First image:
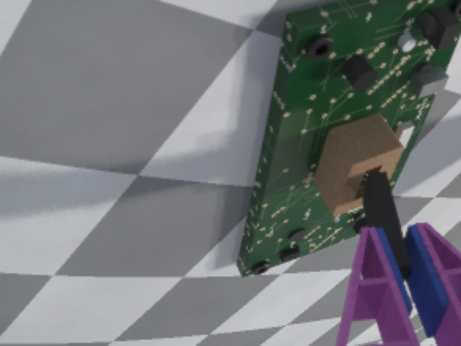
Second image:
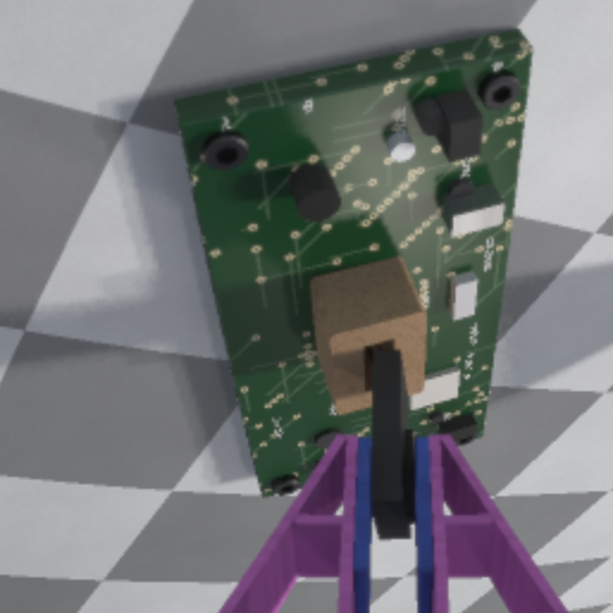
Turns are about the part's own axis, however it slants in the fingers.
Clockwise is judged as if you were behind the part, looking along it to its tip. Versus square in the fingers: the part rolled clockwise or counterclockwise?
counterclockwise
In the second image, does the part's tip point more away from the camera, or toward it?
away
